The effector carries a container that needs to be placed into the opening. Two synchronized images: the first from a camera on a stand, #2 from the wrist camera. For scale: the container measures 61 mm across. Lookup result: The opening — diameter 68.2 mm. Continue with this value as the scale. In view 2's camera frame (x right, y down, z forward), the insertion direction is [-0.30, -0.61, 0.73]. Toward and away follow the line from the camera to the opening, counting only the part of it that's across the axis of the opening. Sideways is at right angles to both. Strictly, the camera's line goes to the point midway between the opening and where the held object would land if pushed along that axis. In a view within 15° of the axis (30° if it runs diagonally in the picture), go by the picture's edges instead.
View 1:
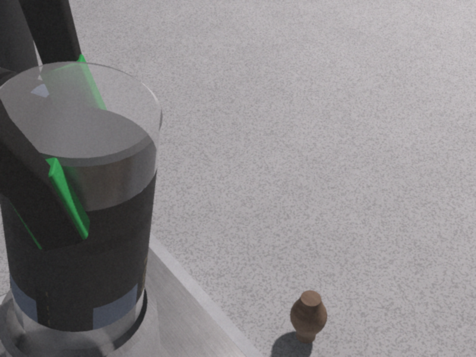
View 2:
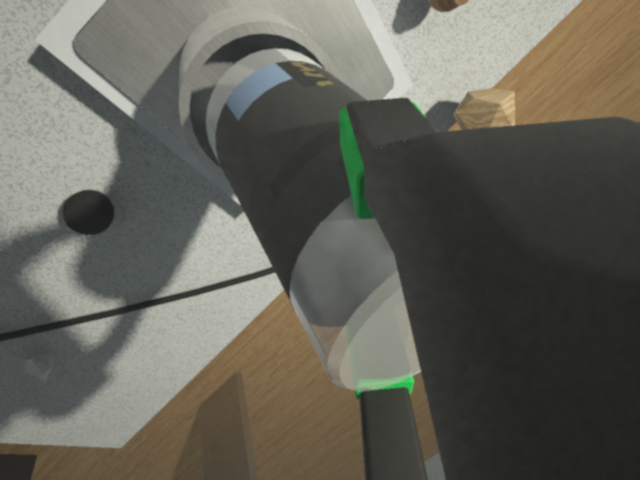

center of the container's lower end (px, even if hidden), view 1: (80, 297)
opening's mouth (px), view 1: (78, 306)
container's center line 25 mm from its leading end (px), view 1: (79, 265)
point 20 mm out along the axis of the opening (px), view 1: (72, 278)
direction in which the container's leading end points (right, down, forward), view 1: [-0.17, 0.72, 0.68]
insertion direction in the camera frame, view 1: [-0.02, 0.78, 0.63]
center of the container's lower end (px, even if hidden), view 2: (273, 121)
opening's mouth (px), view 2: (267, 116)
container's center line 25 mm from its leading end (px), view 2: (294, 146)
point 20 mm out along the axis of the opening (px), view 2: (275, 133)
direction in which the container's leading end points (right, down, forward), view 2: [-0.44, -0.63, 0.64]
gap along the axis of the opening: 6.2 mm
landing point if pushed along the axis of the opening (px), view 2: (270, 116)
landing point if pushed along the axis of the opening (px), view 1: (81, 306)
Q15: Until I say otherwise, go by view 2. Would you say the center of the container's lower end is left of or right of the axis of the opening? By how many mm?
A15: 1.7 mm right
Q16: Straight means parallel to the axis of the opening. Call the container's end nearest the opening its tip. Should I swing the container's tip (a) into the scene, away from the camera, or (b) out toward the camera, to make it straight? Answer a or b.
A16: a
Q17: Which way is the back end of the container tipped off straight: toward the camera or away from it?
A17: The back end is tipped away from the camera.
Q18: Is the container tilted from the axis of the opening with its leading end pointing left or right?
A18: left
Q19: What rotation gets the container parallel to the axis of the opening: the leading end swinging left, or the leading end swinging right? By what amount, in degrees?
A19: 6° right
